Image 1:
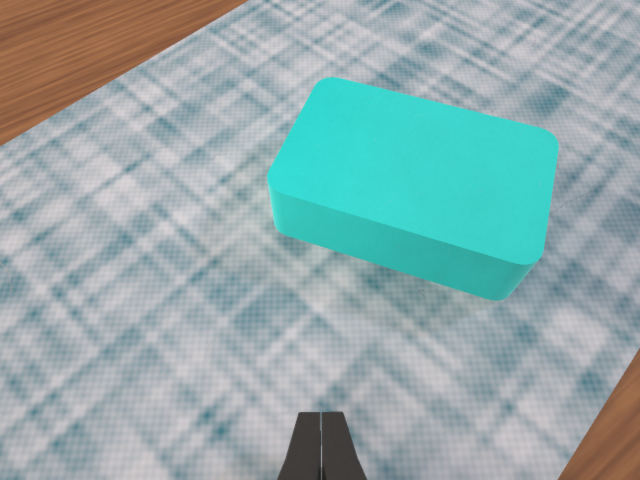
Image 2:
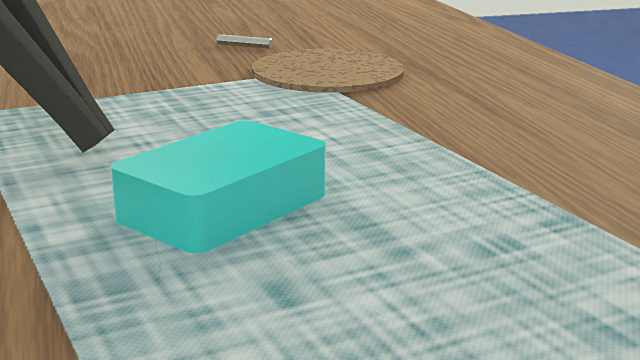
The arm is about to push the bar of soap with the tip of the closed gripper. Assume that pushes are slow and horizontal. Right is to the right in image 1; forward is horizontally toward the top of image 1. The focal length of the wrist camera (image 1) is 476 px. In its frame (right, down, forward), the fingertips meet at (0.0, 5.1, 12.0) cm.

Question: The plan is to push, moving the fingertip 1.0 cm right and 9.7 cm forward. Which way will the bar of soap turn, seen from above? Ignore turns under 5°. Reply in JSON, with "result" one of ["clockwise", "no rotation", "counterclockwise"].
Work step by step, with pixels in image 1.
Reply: The push goes from (321, 441) to (347, 147).
In image 1, it goes mostly up.
The center of mass is at (409, 182).
The push's line passes left of the center of mass.
Pushing up, left of the center of mass, turns it clockwise.
Answer: {"result": "clockwise"}
